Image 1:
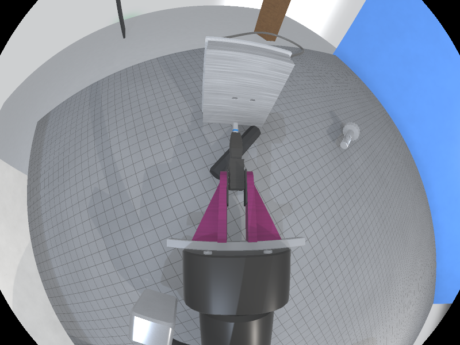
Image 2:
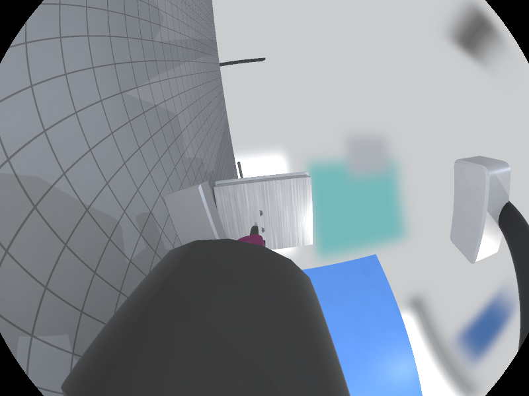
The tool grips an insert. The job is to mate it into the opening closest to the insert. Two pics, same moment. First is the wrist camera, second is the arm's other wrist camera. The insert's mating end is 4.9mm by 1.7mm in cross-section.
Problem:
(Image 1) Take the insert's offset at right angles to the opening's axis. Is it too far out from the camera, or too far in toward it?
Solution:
Too far out from the camera, 4.2 mm.

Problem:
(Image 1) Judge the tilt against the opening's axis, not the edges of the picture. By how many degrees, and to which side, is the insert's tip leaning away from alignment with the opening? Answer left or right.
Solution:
2 degrees, right

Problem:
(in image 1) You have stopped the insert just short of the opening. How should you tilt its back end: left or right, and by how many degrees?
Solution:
Right, 2°

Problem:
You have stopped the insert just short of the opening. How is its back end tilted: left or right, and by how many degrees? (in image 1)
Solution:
Left, 2°
